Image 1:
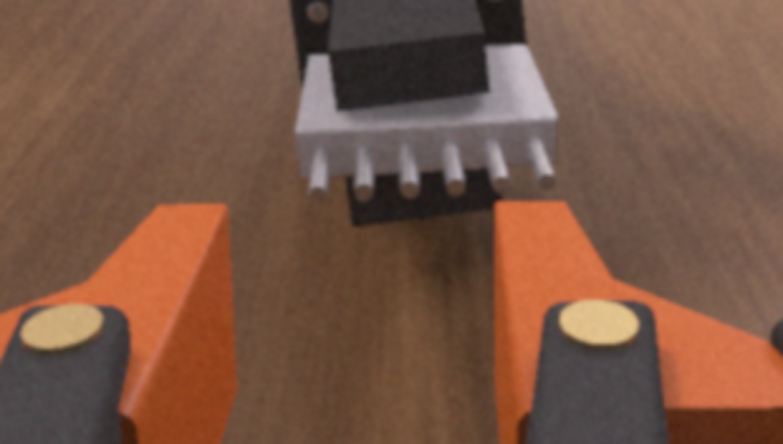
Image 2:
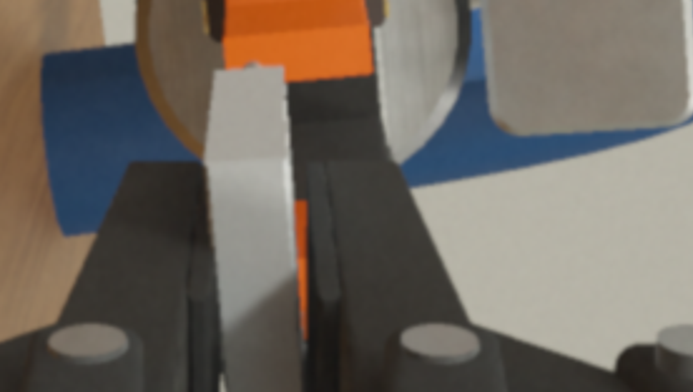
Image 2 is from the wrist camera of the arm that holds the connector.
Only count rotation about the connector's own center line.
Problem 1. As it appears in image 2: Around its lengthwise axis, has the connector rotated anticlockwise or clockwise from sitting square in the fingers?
Anticlockwise
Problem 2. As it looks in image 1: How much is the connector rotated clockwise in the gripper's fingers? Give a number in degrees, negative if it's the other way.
4
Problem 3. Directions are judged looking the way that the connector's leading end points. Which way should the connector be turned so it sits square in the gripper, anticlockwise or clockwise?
Clockwise
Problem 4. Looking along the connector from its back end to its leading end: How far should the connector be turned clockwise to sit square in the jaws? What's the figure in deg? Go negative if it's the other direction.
4
